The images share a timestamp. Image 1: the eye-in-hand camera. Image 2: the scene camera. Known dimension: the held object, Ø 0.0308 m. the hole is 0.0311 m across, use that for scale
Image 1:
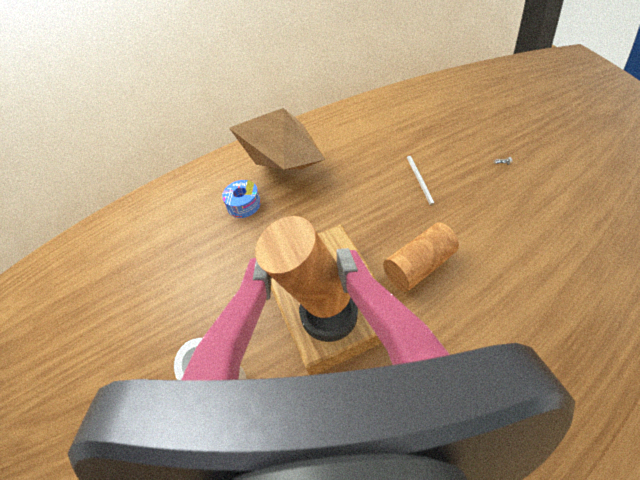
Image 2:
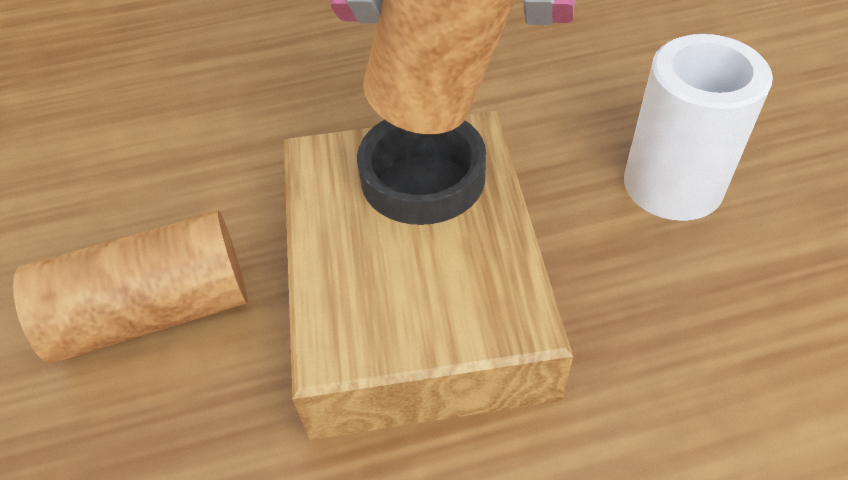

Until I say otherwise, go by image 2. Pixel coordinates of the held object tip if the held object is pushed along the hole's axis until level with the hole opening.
[421, 152]

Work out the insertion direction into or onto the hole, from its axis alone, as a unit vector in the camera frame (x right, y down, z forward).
[0.05, 0.62, 0.78]

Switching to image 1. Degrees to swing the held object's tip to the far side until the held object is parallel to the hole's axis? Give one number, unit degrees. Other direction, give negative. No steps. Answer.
-1.0

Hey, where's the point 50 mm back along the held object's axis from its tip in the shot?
[292, 253]

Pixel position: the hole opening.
[328, 308]

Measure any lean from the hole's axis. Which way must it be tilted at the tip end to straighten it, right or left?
left

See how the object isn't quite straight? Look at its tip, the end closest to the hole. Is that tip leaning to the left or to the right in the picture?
Right

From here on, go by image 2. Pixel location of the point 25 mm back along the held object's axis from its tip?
[440, 21]

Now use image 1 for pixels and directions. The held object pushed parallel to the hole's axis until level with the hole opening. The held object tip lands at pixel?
[328, 309]

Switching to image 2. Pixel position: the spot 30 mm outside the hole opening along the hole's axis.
[416, 73]

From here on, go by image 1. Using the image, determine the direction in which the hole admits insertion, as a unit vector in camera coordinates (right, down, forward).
[0.06, 0.59, 0.81]

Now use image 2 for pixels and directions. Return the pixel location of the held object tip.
[417, 93]

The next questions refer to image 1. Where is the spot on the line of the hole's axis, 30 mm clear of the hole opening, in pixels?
[326, 288]

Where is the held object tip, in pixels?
[326, 293]

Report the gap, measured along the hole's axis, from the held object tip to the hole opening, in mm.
23.0 mm

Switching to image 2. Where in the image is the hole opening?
[421, 152]

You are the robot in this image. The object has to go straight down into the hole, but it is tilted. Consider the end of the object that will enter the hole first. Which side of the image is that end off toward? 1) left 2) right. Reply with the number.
1

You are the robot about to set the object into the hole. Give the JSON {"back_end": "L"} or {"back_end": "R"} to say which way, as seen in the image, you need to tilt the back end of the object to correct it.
{"back_end": "L"}
